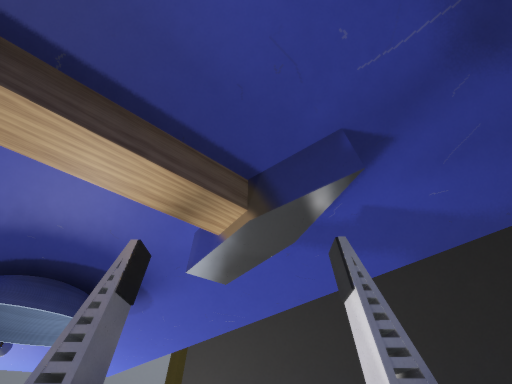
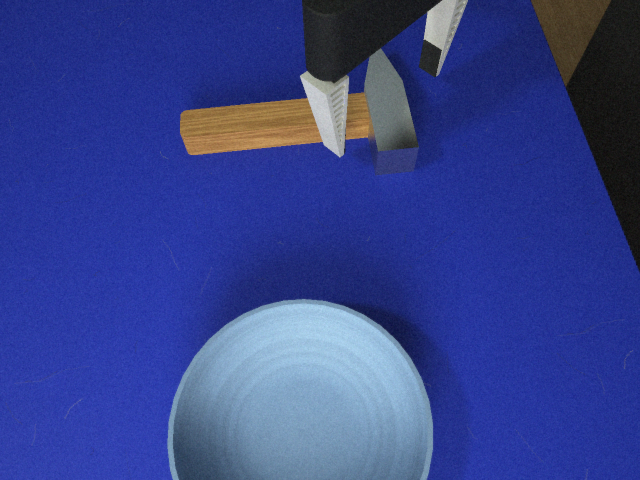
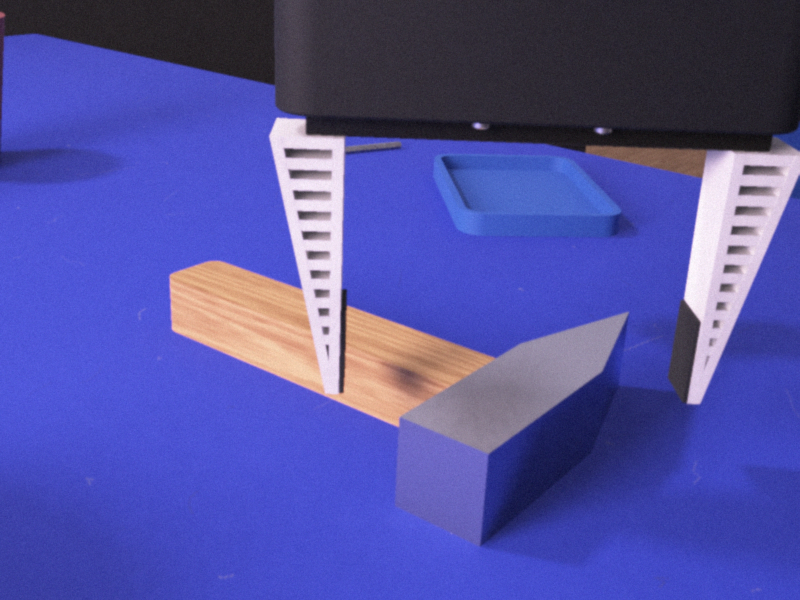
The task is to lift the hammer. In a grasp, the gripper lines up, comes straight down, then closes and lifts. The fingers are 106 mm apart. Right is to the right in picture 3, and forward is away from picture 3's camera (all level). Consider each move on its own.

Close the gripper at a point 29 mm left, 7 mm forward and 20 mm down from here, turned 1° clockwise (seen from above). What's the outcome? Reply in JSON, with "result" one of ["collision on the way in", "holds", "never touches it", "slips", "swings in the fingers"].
{"result": "collision on the way in"}

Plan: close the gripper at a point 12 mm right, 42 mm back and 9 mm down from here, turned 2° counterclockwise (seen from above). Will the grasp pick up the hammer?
No

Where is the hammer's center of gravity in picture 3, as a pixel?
(508, 413)

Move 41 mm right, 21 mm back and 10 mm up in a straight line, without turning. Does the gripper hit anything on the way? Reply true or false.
false

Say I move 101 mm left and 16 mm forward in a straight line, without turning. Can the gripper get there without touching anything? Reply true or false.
false
